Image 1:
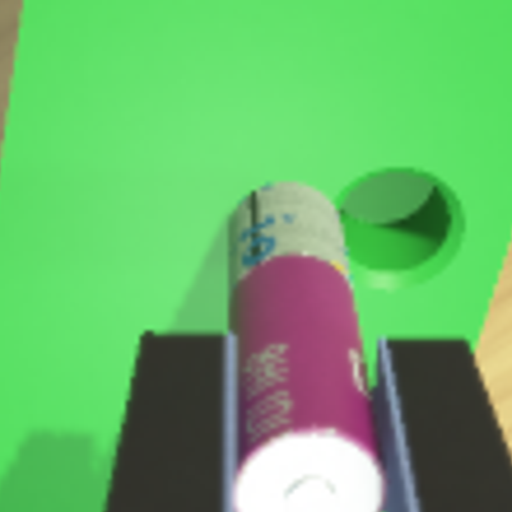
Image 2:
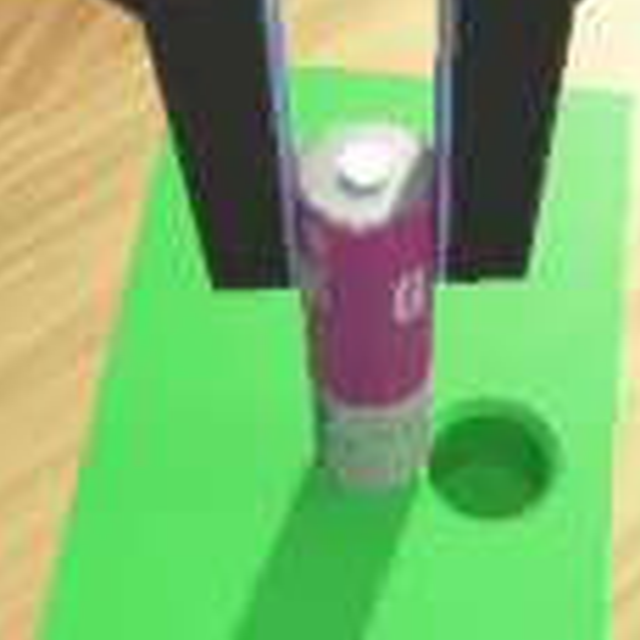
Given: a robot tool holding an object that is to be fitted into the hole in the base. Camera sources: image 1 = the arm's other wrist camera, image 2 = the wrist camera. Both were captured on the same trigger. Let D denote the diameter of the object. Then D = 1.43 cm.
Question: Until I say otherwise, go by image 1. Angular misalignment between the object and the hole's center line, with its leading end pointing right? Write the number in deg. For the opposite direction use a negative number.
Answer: 0
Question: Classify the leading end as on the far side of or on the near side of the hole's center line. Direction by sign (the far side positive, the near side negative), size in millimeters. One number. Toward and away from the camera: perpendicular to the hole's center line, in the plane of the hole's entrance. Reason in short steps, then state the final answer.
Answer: Image 1: leading end at (284, 231), hole at (394, 229)
Image 2: leading end at (371, 442), hole at (488, 459)
Let g be the gap along the axis, d the offset away from image 1's camera, and s the offset to the right in image 1
s ≈ -13.8 mm
In image 1 it looks -2.9 mm out along the axis: 0.52 g + 0.85 d + 0.06 s = -2.9
In image 2 it looks 0.5 mm out along the axis: 0.48 g - 0.81 d + 0.32 s = 0.5
Solving: g = 3.0 mm, d = -4.3 mm
Answer: -4.3
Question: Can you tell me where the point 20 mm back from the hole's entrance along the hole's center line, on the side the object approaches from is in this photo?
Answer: (415, 318)
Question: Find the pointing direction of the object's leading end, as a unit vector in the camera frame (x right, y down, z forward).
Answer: [-0.07, -0.38, 0.92]
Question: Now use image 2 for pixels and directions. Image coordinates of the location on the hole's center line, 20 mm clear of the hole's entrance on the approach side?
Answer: (498, 374)
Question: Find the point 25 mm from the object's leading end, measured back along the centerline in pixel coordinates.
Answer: (368, 322)
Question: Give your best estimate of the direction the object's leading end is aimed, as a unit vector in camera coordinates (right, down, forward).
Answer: [0.02, 0.56, 0.83]
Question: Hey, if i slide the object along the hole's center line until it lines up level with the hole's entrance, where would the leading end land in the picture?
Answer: (371, 454)
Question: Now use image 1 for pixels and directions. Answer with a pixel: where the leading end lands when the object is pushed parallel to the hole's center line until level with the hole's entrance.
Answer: (283, 219)
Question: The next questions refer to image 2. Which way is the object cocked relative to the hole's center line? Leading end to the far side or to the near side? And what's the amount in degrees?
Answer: 2° to the near side
